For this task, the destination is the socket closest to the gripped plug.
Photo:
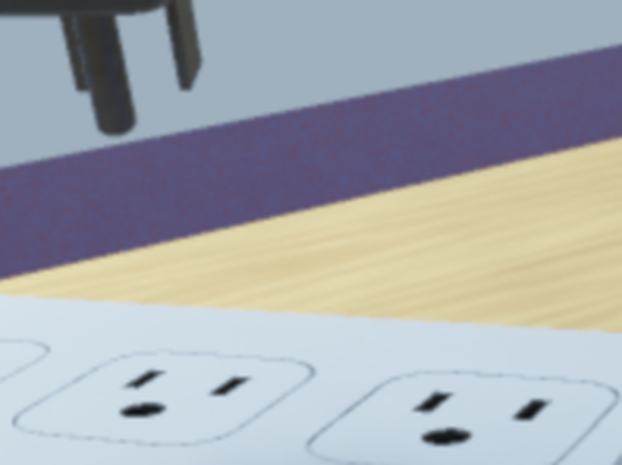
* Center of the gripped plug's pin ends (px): (130, 102)
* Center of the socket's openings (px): (166, 395)
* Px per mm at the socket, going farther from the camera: 2.4
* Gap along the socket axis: 36 mm
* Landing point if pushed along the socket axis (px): (166, 394)

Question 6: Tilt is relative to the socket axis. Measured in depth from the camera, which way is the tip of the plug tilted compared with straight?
Away from the camera

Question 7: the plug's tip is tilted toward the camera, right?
no

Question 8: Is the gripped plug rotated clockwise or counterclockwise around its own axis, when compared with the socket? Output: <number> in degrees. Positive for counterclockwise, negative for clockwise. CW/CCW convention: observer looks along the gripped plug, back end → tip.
14

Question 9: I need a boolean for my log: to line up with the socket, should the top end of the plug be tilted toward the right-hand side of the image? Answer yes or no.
yes

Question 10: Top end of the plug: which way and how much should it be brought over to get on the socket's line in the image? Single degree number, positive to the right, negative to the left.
4°
